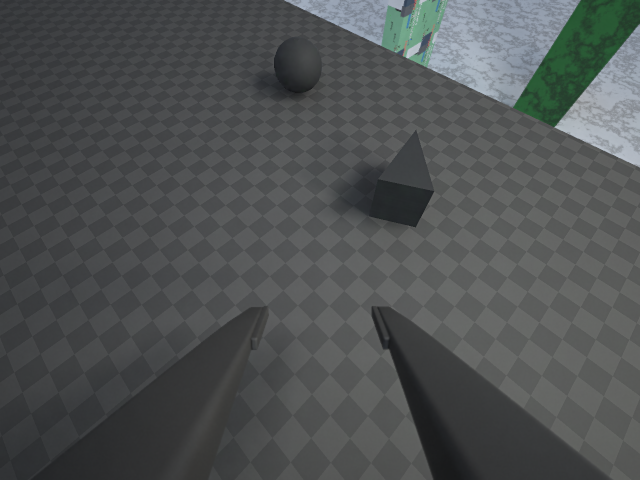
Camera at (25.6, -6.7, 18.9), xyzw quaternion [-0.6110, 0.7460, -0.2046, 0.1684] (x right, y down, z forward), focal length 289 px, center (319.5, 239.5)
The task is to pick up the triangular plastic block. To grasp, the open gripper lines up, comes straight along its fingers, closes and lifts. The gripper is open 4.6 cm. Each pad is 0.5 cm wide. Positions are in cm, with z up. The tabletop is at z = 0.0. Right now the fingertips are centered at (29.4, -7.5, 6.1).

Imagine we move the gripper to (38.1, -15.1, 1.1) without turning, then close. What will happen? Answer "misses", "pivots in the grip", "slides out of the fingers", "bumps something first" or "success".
success

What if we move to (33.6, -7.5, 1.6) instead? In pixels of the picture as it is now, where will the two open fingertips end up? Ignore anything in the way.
(272, 269) and (342, 269)

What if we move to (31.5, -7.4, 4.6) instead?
(268, 282) and (354, 281)

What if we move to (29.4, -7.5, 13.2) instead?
(223, 221) and (416, 220)

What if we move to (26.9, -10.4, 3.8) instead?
(342, 362) and (437, 361)

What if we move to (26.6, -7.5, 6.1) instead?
(276, 377) and (391, 377)

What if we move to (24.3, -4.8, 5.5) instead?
(215, 462) and (339, 462)
